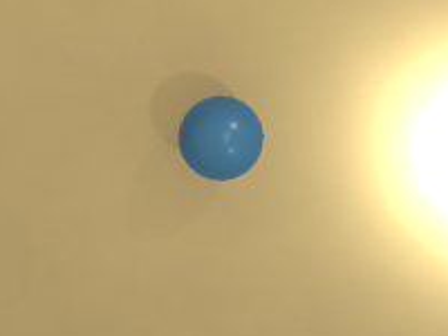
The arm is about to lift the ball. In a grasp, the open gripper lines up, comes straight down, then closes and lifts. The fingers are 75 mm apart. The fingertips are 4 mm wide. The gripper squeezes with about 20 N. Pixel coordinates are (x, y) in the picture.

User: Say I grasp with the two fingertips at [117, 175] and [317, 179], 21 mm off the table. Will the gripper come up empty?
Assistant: Yes.
